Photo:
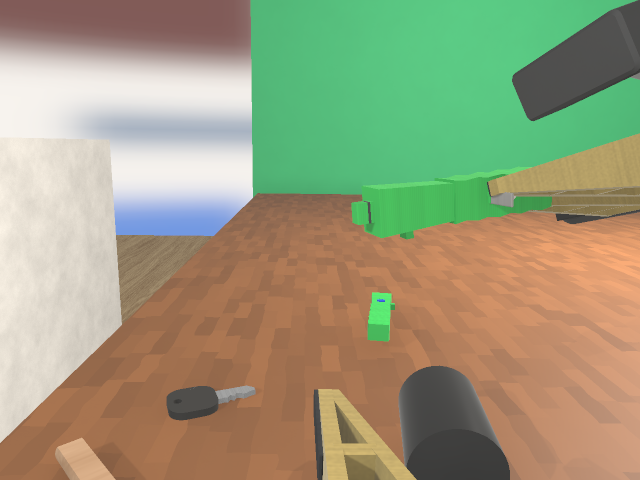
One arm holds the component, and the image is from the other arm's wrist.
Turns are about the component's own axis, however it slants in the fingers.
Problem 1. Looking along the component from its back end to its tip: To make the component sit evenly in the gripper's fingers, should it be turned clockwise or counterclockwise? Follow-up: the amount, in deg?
clockwise, 18 degrees
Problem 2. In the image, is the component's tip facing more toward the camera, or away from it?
toward
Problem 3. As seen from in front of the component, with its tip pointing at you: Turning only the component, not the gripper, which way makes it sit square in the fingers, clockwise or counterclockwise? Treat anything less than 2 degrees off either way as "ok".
counterclockwise
